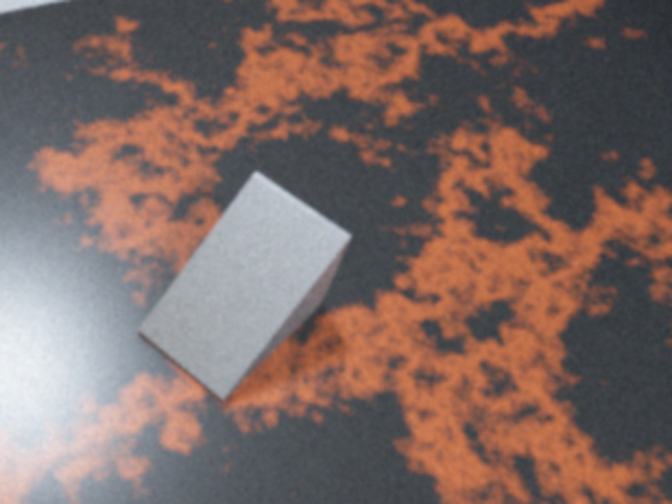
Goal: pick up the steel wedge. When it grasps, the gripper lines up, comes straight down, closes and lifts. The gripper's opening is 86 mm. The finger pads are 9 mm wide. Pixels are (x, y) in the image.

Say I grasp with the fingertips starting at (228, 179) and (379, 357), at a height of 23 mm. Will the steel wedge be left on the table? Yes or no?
No
